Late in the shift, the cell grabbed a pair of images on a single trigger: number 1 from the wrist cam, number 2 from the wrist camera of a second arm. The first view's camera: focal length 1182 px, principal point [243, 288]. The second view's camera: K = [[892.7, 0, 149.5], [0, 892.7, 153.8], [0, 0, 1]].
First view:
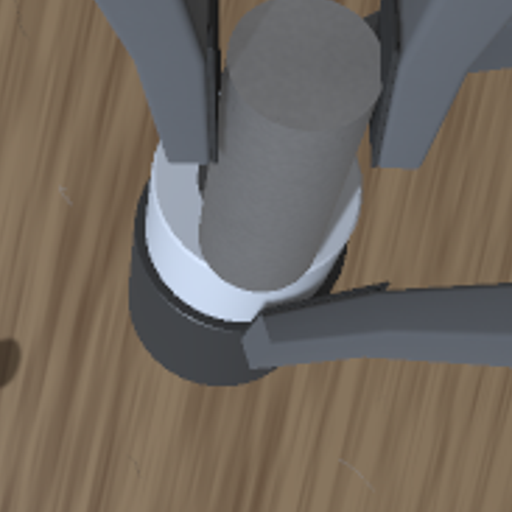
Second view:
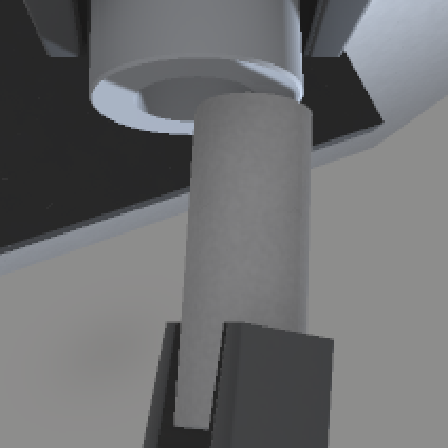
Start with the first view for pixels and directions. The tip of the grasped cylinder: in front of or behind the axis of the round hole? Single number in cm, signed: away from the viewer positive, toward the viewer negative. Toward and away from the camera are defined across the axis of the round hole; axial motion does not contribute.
-0.73
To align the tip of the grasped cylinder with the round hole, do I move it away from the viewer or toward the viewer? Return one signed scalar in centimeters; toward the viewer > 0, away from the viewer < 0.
-0.73
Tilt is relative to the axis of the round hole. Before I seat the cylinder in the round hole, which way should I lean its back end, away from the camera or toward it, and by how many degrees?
Toward the camera, by 4 degrees.
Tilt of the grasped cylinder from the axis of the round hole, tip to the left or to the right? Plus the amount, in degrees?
right, 2°
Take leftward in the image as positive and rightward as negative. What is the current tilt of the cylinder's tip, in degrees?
-2°
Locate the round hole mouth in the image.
[258, 180]
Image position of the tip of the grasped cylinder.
[258, 236]
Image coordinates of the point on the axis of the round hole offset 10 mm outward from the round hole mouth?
[270, 145]
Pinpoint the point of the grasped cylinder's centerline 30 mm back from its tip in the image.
[294, 104]
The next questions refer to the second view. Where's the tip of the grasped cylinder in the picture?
[253, 114]
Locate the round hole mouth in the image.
[195, 100]
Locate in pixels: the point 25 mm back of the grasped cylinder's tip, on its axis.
[243, 317]
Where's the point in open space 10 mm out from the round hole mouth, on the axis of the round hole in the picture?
[196, 179]
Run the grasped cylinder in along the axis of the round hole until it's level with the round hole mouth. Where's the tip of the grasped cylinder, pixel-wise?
[252, 107]
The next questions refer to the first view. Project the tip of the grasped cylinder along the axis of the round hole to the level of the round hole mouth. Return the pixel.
[257, 239]
